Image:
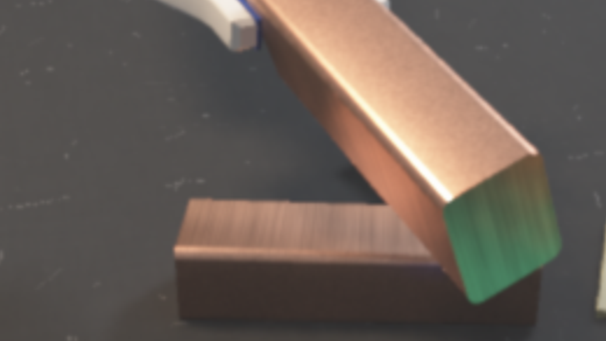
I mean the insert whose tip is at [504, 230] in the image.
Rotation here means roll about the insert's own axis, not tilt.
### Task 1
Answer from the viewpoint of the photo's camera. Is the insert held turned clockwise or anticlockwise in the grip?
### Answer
anticlockwise

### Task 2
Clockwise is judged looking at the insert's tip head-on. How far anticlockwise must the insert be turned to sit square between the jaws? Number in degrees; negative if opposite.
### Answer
-22
